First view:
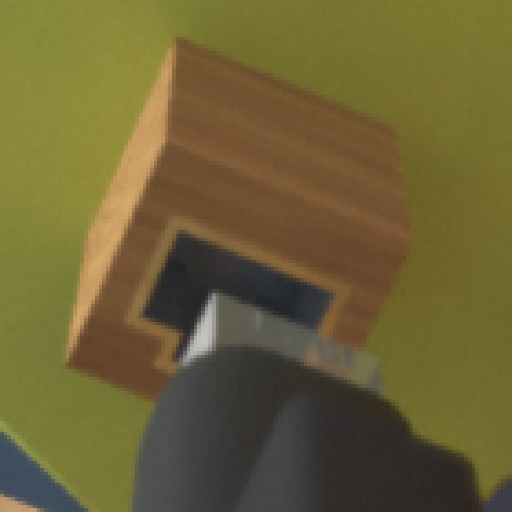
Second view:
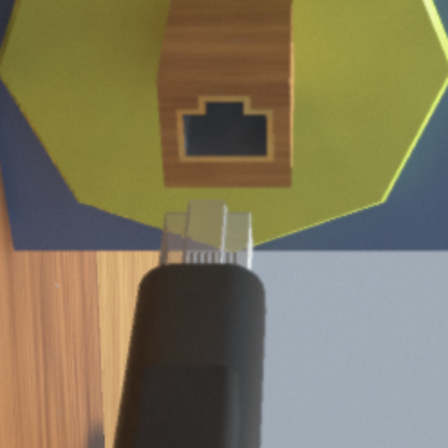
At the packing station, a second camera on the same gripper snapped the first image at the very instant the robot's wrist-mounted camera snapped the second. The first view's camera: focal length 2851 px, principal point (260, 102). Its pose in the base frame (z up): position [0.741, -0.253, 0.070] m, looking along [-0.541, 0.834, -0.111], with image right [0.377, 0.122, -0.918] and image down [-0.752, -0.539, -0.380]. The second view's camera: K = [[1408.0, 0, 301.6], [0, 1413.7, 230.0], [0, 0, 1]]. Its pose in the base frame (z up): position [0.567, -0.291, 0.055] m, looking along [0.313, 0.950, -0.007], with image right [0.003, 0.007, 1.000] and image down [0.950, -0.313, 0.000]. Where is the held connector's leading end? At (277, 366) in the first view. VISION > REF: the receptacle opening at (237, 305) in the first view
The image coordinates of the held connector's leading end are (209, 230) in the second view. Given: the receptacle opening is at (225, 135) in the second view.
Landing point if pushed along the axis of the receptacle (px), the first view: (275, 269)
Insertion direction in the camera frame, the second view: [0.01, -0.59, 0.81]
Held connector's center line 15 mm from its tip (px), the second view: (202, 299)
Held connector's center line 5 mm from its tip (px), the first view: (277, 396)
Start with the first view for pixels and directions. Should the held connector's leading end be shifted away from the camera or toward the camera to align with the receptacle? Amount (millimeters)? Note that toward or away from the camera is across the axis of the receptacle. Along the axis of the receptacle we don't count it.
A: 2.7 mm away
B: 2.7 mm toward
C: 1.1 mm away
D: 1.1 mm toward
A
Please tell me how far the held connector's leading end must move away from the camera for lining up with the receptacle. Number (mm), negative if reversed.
2.7
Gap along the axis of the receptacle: 18.8 mm
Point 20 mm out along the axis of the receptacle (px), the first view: (235, 412)
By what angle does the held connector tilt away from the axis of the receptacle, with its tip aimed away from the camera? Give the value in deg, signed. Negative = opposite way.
0
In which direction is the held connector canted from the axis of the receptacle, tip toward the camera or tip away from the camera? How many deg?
0°
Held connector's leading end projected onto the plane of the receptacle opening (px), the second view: (216, 155)
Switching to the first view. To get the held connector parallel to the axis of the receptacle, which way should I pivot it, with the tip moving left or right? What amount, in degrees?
0°
